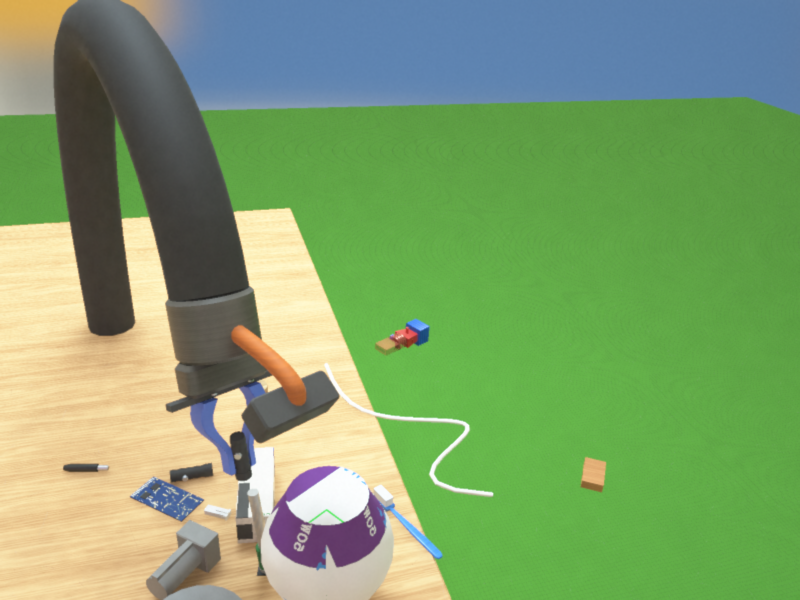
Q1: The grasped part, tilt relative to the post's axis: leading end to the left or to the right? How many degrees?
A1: 1.3° left

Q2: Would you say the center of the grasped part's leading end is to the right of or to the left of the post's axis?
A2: Left

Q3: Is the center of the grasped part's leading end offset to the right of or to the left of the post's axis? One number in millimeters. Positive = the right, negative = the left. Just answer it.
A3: -4.6
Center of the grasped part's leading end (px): (243,475)
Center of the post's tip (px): (253,492)
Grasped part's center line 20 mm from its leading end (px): (240,457)
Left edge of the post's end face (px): (247,493)
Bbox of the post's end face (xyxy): [247, 488, 258, 496]
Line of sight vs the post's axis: 47.9°
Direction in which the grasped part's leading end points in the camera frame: [0.02, 0.87, 0.50]
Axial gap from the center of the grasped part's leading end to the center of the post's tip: 20.5 mm
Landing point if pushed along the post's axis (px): (247,494)
